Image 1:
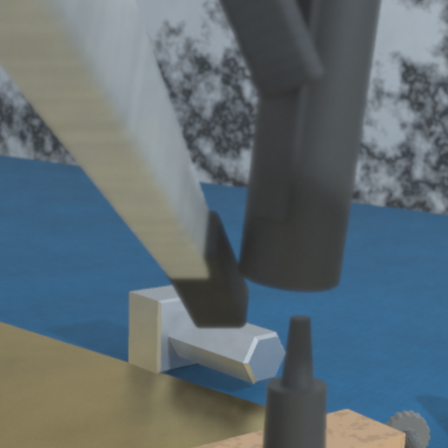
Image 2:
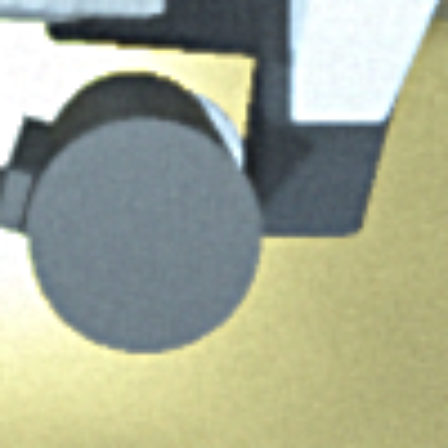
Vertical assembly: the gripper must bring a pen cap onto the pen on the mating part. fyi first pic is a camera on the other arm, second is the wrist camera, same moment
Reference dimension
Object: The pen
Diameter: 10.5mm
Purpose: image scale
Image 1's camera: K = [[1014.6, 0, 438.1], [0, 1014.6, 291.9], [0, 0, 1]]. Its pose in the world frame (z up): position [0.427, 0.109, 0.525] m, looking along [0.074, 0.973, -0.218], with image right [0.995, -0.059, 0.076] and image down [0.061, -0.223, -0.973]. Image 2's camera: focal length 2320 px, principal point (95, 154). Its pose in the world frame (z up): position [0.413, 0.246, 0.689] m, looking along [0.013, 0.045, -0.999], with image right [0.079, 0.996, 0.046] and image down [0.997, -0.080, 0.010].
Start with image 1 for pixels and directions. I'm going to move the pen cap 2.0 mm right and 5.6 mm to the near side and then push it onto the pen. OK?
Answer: No. That move goes the wrong way. Swing the pen cap's tail end 5° left and 3° to the far side, pivoting on its leading end. Move the pen cap 2.0 mm right and 5.6 mm to the far side. Then push it straight on.
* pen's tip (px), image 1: (300, 317)
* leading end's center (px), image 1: (289, 277)
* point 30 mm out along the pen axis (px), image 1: (309, 124)
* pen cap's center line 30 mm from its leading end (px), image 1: (316, 74)
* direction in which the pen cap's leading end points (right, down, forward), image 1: [-0.17, 0.95, 0.26]
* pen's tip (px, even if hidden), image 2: (192, 169)
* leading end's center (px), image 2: (131, 157)
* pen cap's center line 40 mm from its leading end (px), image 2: (140, 218)
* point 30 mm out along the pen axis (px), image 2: (227, 176)
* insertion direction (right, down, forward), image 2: [-0.05, -0.01, 1.00]
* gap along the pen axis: 7.6 mm
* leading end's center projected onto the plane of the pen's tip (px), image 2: (126, 156)
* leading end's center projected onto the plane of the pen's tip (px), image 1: (286, 326)
